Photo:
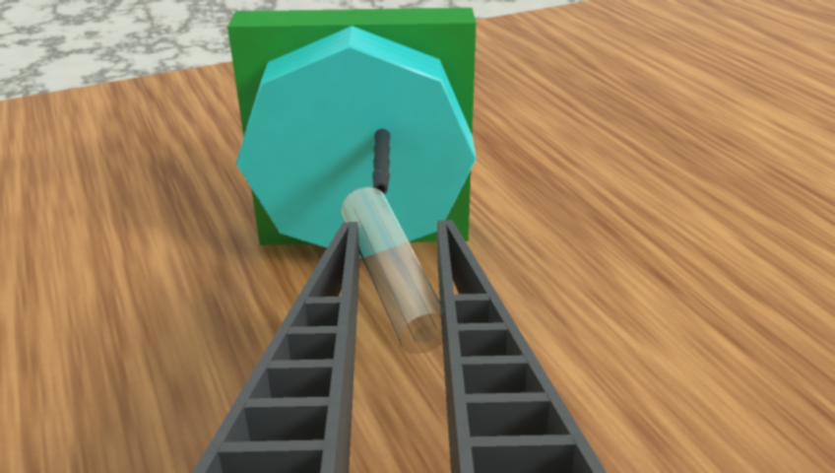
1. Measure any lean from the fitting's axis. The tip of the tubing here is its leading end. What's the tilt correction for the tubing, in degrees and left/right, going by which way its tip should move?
18.1° right

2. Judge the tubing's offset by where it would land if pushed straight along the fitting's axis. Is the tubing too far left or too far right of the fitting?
left

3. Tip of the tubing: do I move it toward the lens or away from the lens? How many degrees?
Away from the lens, 4.0°

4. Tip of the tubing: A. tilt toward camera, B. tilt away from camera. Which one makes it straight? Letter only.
B

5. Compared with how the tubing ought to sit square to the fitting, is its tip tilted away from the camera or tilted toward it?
Toward it
